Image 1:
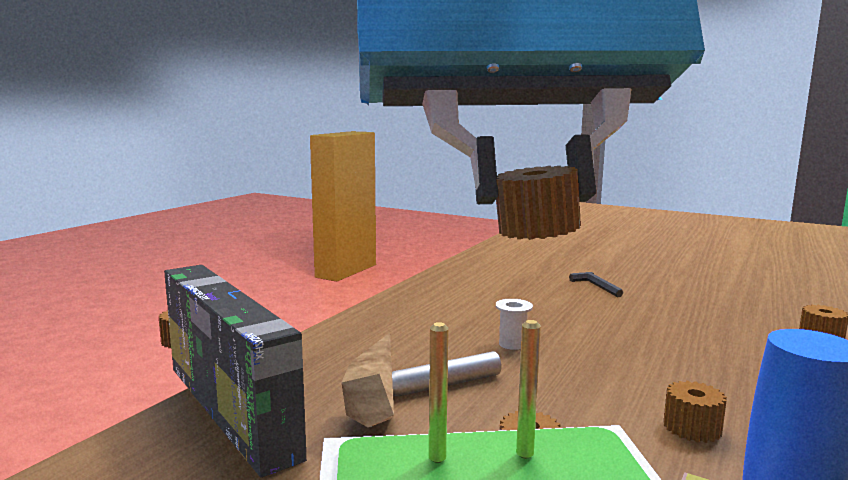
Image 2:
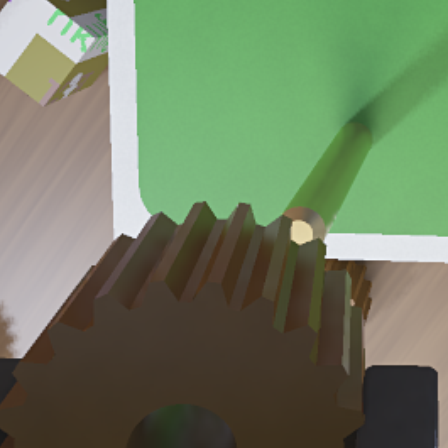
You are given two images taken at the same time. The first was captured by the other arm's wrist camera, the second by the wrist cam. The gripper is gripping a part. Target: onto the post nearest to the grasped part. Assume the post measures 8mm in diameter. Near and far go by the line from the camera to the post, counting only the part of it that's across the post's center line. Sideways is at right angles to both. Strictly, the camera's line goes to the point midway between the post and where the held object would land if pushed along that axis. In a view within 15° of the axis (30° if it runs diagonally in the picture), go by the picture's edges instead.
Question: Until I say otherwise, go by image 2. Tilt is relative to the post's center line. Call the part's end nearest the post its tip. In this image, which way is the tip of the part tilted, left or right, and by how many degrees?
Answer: Left, 6.5 degrees
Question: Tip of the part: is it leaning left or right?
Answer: Left.
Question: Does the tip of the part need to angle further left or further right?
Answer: Further right
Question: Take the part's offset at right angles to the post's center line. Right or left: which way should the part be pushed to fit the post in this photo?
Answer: It should be pushed to the right.
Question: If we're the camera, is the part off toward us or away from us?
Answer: toward us
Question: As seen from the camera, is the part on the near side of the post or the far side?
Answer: near
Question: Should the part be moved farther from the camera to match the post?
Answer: Yes
